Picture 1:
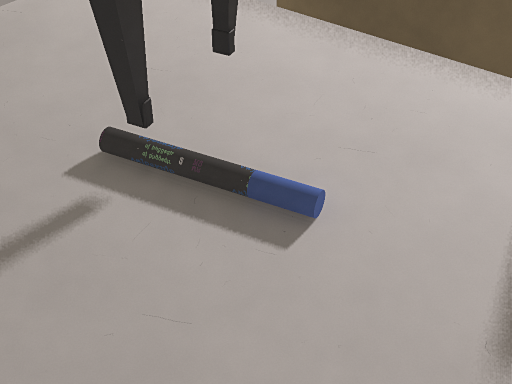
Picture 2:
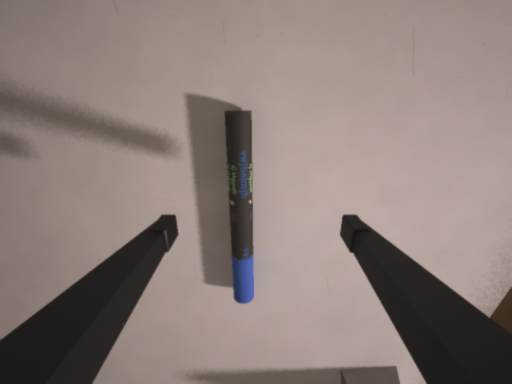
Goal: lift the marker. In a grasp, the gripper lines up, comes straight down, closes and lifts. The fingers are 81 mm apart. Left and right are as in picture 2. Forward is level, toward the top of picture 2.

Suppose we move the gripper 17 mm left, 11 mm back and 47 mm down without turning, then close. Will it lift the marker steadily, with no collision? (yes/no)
yes

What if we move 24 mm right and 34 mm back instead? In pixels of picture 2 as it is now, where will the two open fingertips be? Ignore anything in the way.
(227, 280) and (376, 281)

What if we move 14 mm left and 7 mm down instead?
(155, 218) and (309, 218)

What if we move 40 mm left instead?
(97, 224) and (259, 224)
